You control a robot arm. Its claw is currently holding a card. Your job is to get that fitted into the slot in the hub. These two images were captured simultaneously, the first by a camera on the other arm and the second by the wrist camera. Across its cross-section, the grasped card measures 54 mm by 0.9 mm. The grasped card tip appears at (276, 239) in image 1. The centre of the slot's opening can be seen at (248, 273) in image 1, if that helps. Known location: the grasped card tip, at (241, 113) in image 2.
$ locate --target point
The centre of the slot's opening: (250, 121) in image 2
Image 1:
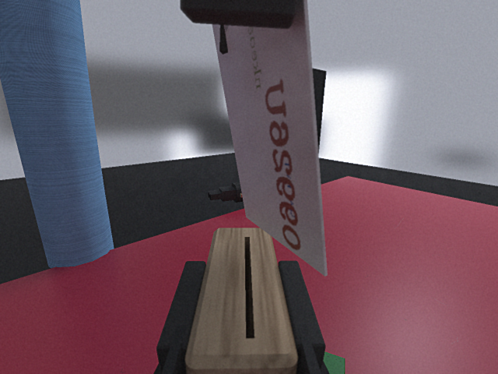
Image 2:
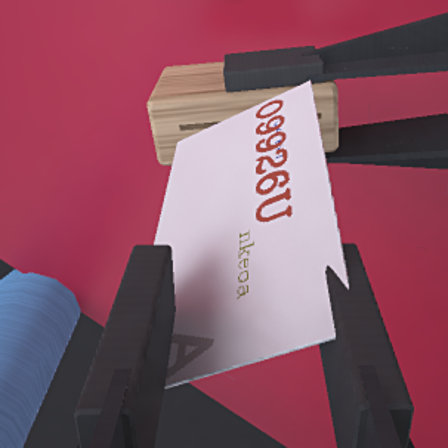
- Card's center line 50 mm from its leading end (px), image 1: (257, 103)
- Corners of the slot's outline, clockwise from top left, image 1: (244, 236), (249, 236), (254, 338), (245, 338)
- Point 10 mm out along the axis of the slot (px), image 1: (248, 251)
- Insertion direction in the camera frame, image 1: [-0.01, 0.95, 0.32]
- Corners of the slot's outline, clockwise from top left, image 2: (178, 125), (321, 112), (321, 118), (179, 130)
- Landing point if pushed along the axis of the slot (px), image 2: (242, 97)
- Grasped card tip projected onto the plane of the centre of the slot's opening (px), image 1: (274, 270)

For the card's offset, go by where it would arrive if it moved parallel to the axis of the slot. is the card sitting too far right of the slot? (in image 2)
no

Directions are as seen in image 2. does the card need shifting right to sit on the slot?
yes

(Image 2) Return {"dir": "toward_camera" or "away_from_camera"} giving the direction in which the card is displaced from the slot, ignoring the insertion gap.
{"dir": "toward_camera"}

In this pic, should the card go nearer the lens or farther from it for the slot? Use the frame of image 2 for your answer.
Farther

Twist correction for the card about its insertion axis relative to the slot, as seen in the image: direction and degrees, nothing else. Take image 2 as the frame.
clockwise 24°

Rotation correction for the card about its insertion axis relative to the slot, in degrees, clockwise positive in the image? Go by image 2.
+24

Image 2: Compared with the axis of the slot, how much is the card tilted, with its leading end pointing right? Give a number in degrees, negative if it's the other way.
1

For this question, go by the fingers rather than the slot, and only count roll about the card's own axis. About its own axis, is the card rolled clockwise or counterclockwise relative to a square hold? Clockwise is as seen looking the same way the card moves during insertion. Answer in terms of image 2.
Counterclockwise

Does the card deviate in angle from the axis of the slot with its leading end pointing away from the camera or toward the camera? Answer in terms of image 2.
Toward

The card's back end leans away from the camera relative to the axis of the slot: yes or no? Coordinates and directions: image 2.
Yes
